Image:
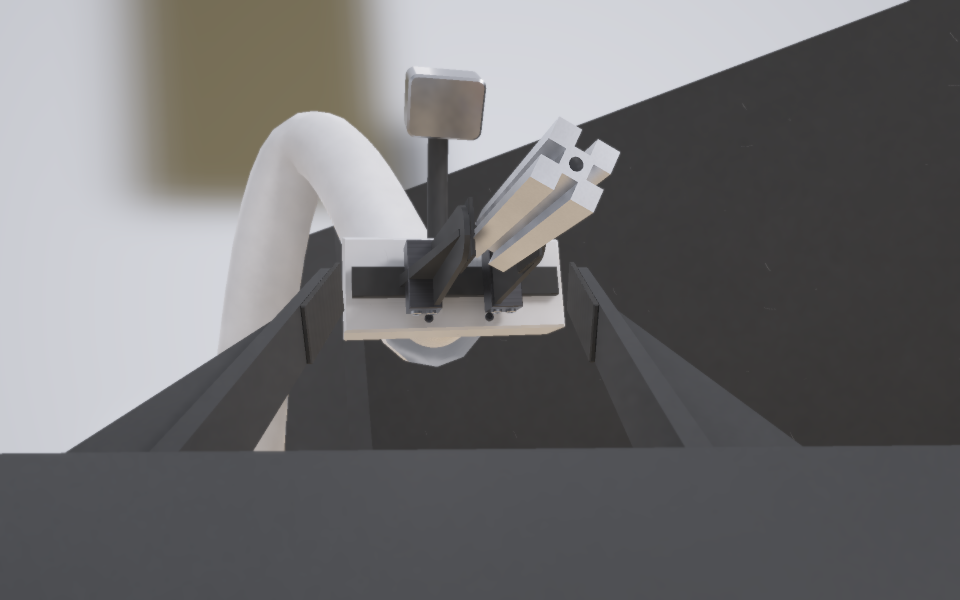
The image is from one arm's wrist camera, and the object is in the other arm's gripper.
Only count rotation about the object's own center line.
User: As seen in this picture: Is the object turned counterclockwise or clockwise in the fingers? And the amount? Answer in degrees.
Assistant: 28° clockwise
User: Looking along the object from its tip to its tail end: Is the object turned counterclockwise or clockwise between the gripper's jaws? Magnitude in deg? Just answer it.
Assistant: 28° clockwise
